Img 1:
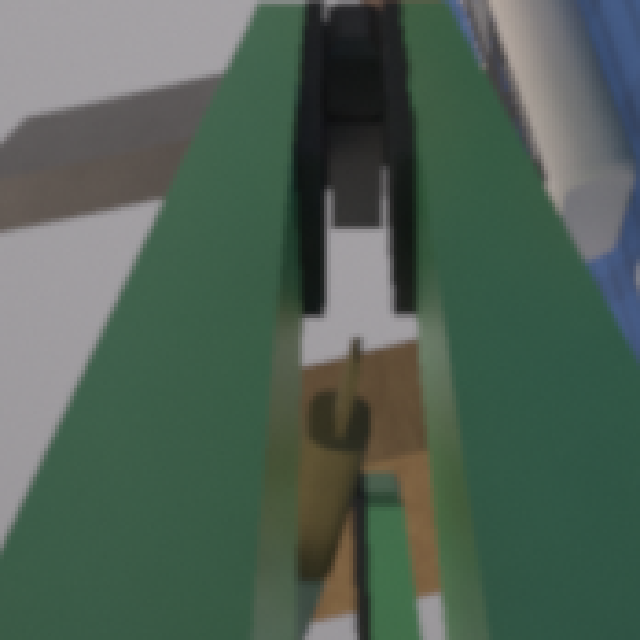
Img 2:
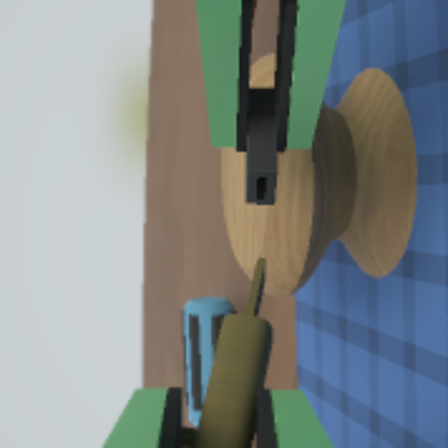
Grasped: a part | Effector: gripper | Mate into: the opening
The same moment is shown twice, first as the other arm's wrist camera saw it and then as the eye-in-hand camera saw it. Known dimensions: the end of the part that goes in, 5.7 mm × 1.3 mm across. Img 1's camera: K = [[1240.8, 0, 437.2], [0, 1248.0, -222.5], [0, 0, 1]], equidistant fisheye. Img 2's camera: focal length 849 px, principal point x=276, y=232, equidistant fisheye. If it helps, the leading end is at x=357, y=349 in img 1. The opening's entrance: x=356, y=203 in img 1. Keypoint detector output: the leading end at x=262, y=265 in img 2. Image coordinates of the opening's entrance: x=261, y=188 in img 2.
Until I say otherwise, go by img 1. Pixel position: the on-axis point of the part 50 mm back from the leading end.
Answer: x=299, y=575
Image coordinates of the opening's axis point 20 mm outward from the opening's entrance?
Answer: x=359, y=329
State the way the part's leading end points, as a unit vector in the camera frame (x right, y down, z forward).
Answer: [0.21, -0.93, -0.32]
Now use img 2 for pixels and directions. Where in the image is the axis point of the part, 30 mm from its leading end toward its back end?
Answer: x=228, y=423
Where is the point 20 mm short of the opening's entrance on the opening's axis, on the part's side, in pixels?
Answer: x=263, y=276
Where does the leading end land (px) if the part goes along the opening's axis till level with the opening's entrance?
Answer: x=260, y=176
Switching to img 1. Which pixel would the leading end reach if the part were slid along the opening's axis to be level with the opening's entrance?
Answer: x=354, y=222
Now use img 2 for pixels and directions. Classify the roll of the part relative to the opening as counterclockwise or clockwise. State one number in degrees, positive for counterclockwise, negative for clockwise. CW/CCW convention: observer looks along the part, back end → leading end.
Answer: +4
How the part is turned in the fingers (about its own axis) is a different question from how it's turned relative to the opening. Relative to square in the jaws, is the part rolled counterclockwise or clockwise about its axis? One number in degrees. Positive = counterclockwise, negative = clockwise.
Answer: +4
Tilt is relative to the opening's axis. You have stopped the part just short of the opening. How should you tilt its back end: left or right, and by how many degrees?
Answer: Right, 11°
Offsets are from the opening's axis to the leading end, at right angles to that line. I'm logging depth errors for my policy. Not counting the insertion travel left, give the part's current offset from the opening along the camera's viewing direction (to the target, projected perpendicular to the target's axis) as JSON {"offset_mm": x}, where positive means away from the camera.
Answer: {"offset_mm": -3.3}
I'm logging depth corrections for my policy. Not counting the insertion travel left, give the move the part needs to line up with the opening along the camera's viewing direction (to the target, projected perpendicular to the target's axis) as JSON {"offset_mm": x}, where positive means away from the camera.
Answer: {"offset_mm": 3.3}
